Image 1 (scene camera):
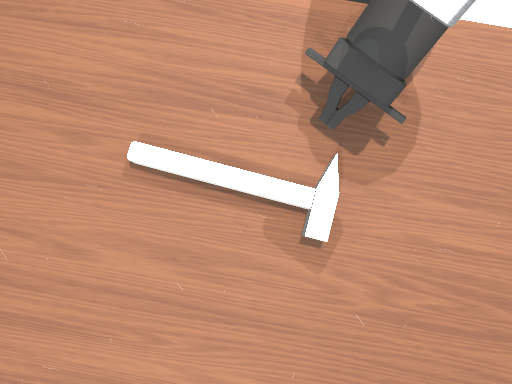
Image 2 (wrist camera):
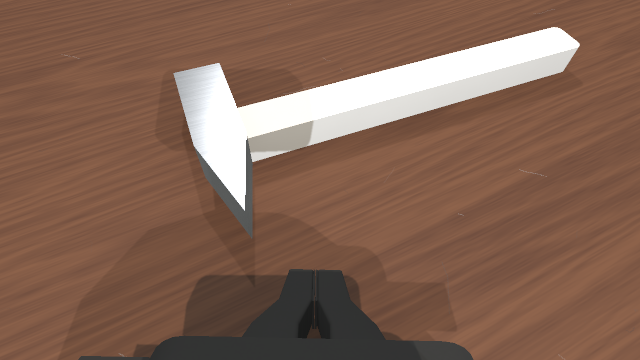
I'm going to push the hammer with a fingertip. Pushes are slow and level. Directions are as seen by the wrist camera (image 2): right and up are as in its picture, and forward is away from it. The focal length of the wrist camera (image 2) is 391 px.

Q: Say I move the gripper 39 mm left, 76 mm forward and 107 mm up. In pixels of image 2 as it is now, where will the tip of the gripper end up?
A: (248, 56)

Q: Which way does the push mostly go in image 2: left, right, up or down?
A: up

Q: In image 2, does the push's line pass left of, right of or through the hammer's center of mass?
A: Right of it

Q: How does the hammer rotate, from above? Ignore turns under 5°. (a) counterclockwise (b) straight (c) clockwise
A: a

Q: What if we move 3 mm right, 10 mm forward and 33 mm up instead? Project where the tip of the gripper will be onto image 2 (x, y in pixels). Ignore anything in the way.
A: (324, 192)
